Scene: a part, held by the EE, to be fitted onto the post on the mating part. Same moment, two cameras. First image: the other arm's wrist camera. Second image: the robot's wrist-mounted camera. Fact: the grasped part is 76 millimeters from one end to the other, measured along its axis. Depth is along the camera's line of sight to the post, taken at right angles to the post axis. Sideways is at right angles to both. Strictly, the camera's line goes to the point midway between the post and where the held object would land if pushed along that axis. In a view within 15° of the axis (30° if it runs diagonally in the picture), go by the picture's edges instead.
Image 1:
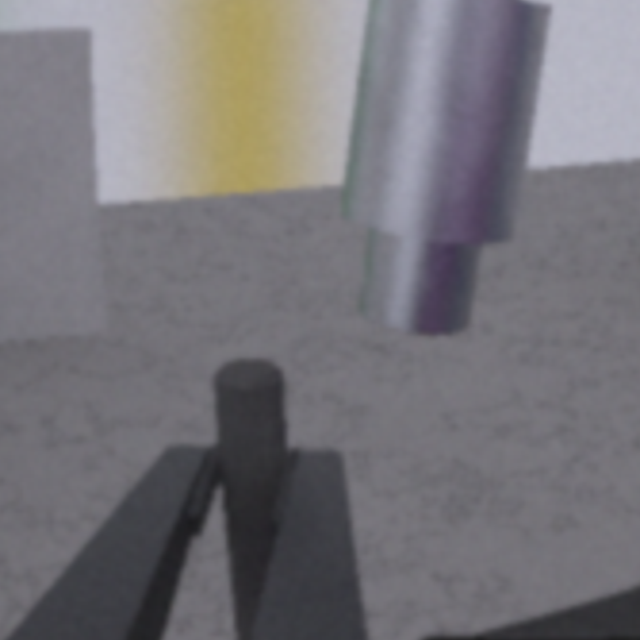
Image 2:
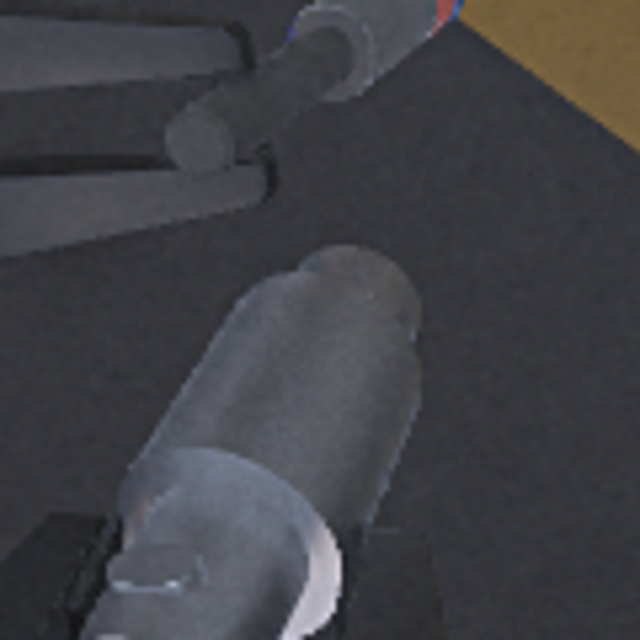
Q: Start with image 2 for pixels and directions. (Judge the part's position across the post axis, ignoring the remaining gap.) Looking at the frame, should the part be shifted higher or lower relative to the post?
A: Higher
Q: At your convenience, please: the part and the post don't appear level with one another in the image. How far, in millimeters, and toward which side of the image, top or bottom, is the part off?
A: Toward the bottom, 30.6 mm
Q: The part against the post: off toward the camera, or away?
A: toward the camera
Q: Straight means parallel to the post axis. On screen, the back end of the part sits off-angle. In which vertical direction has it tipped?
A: Down
